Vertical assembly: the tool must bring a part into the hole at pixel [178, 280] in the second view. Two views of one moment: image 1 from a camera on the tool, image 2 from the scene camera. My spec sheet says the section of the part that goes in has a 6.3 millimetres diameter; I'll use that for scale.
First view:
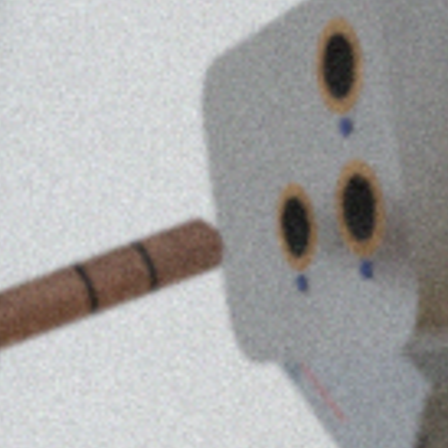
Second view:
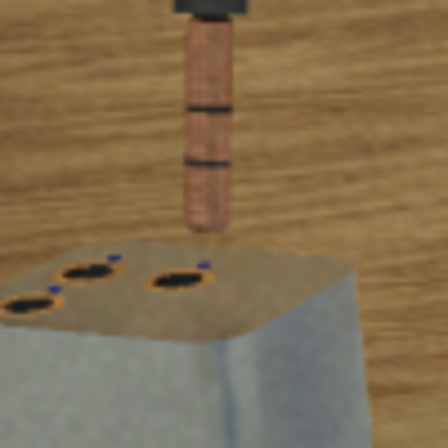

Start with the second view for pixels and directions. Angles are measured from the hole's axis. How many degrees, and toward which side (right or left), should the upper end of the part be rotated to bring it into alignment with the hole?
8° to the left

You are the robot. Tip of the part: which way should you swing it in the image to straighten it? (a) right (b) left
a

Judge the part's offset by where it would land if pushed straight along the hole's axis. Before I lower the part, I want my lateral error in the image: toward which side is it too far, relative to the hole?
The right.

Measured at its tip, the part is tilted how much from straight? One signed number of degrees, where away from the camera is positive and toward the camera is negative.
-13°

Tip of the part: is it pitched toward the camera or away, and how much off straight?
Toward, 13°

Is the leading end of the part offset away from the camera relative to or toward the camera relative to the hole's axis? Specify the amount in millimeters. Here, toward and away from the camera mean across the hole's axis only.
Toward, 2.8 mm

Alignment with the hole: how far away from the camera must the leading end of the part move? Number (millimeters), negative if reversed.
2.8
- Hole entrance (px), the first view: (296, 226)
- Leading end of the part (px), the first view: (214, 240)
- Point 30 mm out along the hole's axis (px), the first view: (36, 249)
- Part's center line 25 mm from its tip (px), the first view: (17, 314)
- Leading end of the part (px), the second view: (206, 231)
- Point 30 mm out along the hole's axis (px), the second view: (153, 73)
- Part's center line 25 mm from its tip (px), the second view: (209, 50)
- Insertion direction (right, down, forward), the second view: [0.05, 0.94, 0.34]
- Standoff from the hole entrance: 7.5 mm
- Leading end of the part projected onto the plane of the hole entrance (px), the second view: (212, 282)
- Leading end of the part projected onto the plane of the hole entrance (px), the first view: (276, 235)
